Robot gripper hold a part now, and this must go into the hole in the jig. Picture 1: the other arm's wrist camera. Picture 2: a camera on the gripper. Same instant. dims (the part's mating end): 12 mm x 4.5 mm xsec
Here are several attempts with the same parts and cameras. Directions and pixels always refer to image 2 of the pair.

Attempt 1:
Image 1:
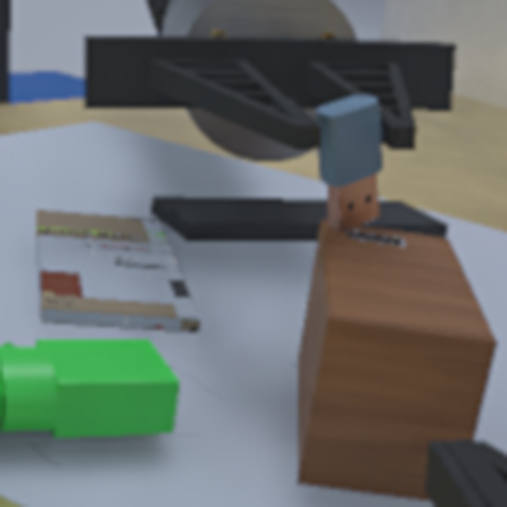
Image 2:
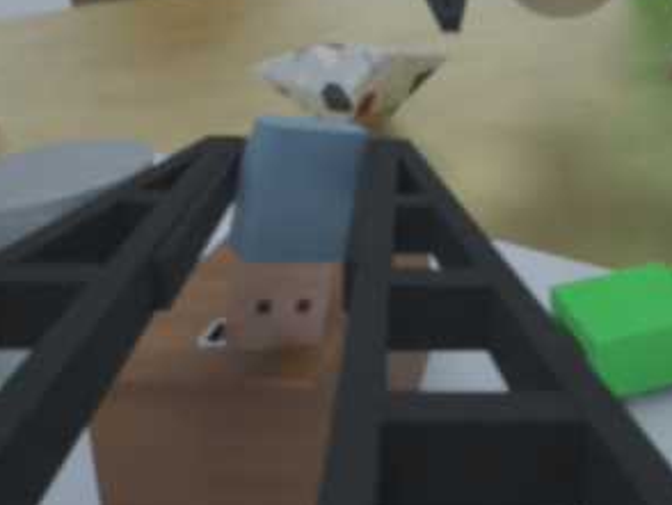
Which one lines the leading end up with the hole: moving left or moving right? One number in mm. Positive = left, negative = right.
2.3
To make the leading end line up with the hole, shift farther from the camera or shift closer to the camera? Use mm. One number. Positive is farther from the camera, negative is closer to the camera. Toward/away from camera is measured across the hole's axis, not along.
6.4
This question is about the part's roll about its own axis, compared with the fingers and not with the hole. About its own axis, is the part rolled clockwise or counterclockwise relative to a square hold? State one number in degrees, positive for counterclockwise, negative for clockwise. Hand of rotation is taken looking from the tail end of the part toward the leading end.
27
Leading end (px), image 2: (271, 341)
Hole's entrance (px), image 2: (252, 333)

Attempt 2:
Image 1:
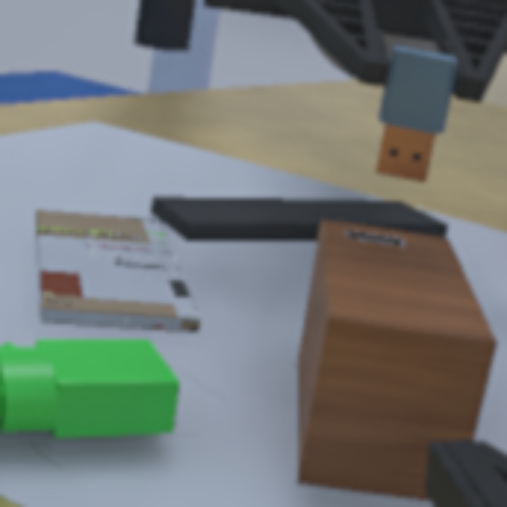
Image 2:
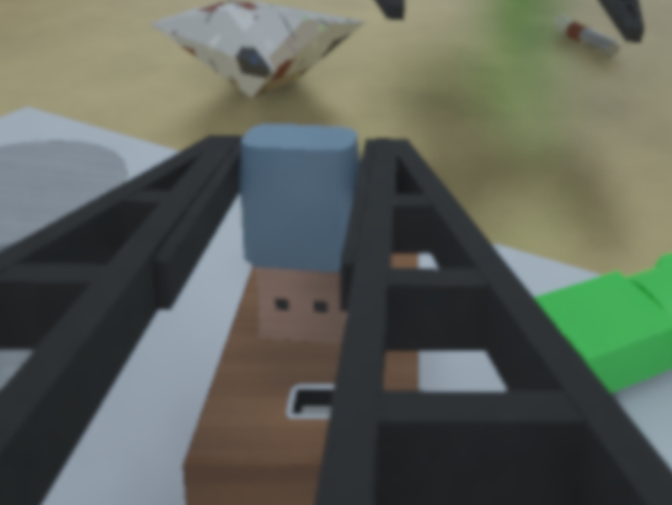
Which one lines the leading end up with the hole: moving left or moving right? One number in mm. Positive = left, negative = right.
-4.0
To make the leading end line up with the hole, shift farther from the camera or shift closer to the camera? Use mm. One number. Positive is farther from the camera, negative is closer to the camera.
2.5
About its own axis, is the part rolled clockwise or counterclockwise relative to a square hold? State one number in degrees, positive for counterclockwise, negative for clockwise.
-6
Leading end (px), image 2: (306, 331)
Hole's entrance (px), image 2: (335, 401)

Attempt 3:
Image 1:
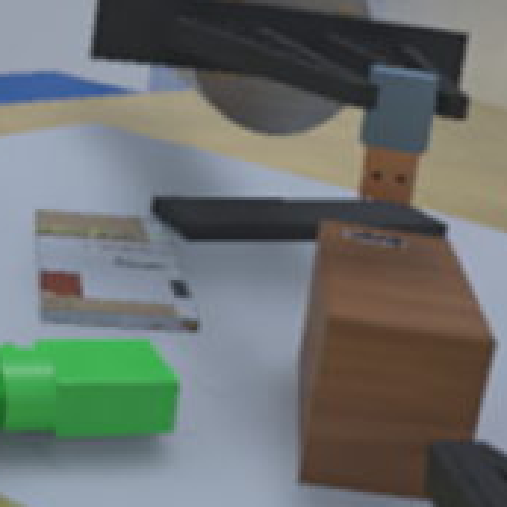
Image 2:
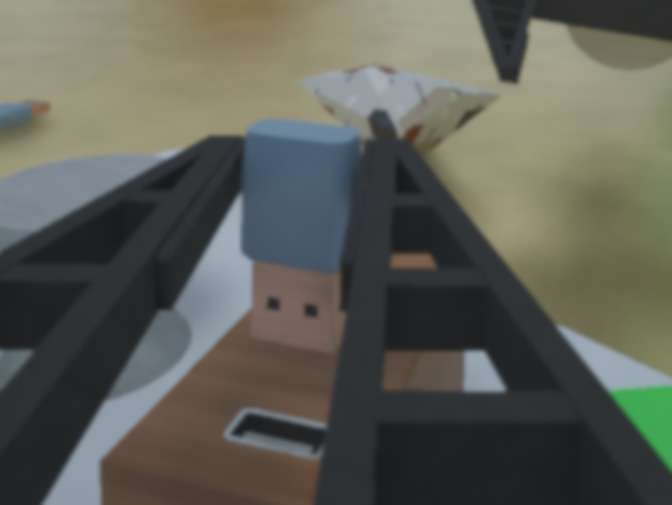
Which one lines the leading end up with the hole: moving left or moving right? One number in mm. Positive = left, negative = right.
2.2
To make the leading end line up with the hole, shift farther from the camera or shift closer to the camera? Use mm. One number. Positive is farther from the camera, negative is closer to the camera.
-4.2
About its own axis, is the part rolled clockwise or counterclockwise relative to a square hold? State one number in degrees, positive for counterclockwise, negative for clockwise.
-16
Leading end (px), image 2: (298, 338)
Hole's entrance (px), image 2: (280, 432)

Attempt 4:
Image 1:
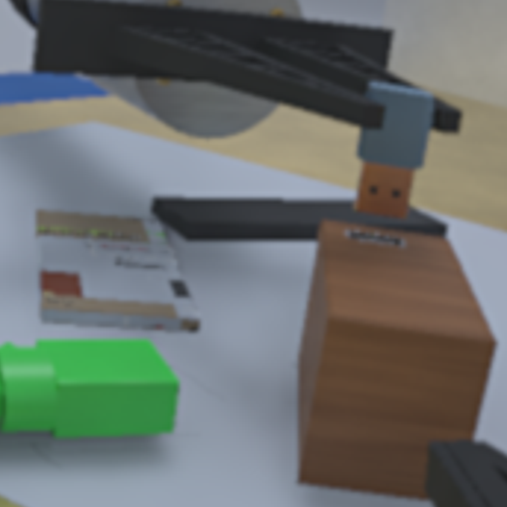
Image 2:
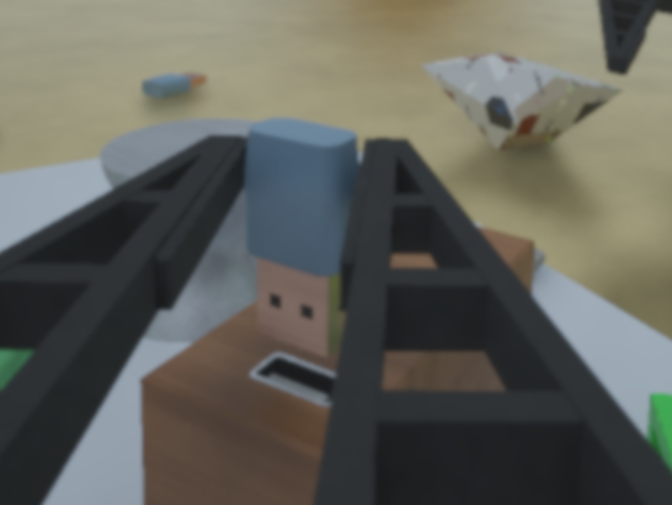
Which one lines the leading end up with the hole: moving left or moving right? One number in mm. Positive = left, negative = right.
0.0
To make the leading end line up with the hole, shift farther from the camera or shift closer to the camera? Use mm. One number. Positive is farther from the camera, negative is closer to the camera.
0.0
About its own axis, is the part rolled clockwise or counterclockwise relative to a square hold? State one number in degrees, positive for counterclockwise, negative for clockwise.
-30
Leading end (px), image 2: (301, 337)
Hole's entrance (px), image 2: (301, 378)

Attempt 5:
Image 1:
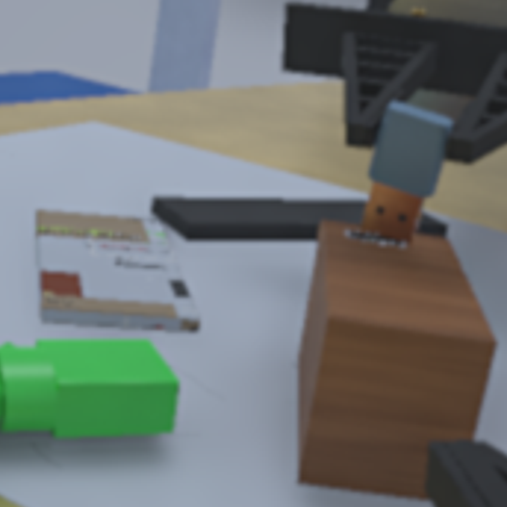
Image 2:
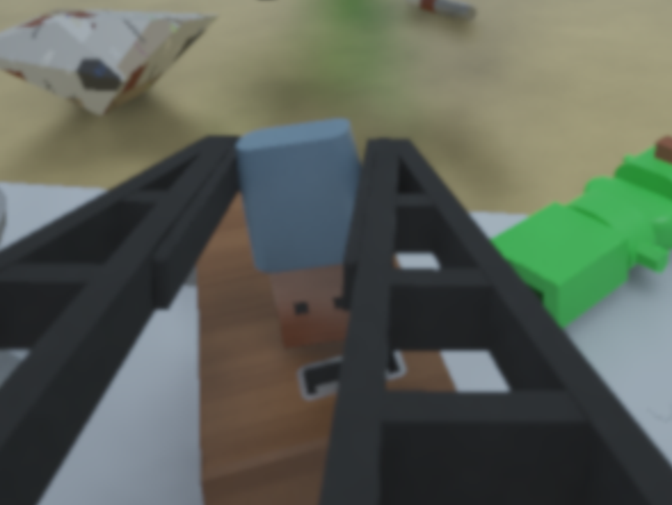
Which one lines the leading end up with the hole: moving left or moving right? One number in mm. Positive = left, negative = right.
-2.5
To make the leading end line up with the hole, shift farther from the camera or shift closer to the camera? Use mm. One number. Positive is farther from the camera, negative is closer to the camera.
-4.7
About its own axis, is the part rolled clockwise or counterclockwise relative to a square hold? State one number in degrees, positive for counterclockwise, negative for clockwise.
0
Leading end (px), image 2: (330, 333)
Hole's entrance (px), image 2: (351, 371)

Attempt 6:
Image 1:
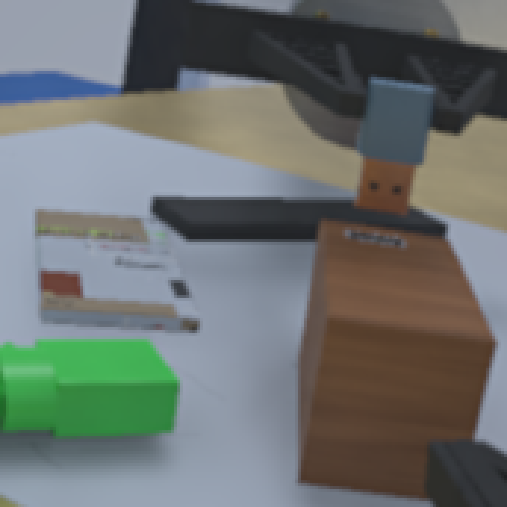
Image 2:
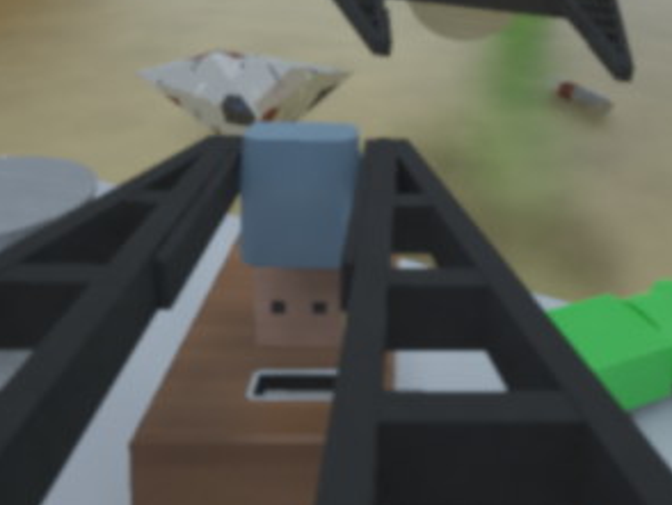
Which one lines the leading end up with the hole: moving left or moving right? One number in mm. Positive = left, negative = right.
0.0
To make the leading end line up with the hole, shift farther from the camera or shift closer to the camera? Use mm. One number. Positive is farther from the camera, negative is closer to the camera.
0.0
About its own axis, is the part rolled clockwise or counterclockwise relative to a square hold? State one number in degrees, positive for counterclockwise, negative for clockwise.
0
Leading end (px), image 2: (301, 337)
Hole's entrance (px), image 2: (300, 384)
